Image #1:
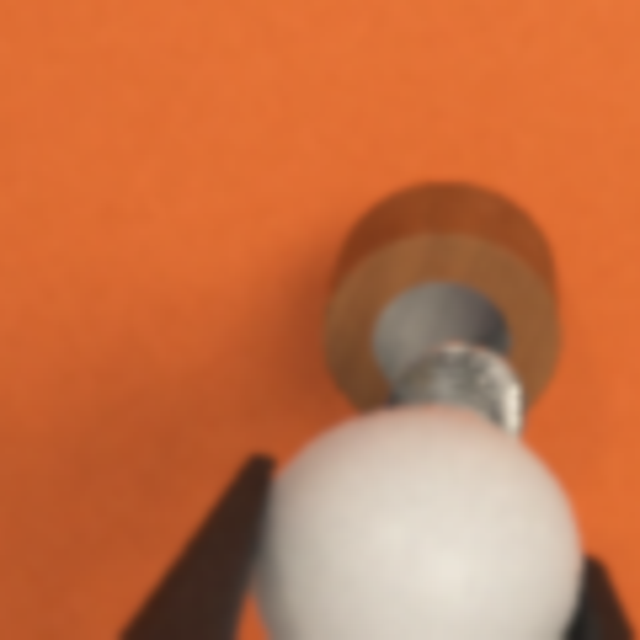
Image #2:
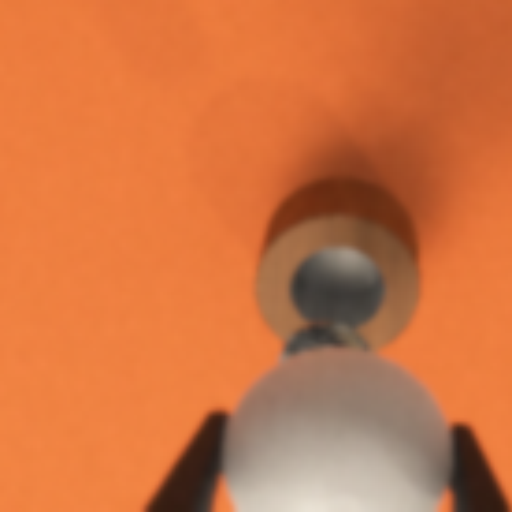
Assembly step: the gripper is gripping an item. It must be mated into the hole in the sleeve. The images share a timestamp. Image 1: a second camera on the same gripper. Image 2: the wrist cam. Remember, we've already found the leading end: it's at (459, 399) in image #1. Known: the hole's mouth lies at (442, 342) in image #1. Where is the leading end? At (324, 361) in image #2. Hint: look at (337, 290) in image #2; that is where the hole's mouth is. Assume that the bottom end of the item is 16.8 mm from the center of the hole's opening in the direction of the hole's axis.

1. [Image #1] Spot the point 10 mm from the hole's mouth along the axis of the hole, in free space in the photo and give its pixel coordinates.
(440, 387)

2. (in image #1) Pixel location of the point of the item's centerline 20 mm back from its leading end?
(427, 518)

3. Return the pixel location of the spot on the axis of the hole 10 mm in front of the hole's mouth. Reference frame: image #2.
(334, 321)

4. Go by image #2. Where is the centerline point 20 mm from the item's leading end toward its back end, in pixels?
(333, 430)

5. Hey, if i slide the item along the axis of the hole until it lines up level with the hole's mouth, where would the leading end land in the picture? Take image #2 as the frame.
(329, 306)

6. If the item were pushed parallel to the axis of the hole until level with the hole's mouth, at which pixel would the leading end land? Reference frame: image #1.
(461, 322)

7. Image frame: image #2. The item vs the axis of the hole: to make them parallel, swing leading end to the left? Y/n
no

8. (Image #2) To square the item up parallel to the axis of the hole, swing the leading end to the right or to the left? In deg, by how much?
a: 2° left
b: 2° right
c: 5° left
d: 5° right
d

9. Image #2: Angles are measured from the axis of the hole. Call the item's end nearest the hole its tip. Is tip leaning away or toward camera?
away

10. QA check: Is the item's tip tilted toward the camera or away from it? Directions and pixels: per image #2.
The tip is tilted 5° away from the camera.

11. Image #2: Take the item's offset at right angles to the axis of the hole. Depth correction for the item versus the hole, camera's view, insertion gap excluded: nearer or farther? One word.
nearer

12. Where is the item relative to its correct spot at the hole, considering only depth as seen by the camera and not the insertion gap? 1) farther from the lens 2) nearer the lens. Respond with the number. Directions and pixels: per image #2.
1

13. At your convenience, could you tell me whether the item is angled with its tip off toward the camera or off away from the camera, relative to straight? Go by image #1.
Toward

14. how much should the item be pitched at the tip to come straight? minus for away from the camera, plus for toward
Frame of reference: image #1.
-3°
